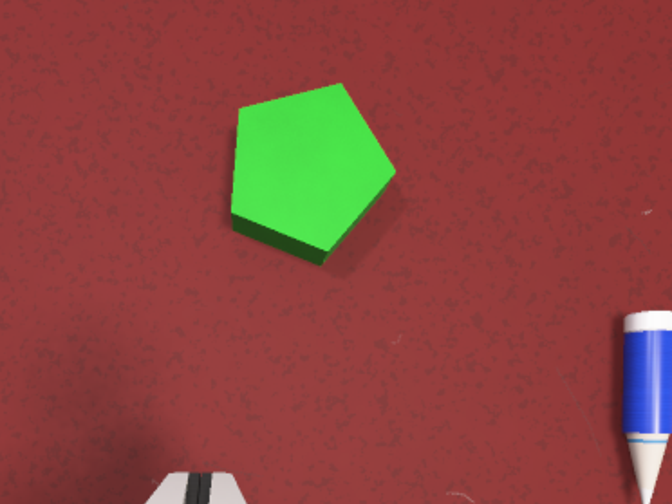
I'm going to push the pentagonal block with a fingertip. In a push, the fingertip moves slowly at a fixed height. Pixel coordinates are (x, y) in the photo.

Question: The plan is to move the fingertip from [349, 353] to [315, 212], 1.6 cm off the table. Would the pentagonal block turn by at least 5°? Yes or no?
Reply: No
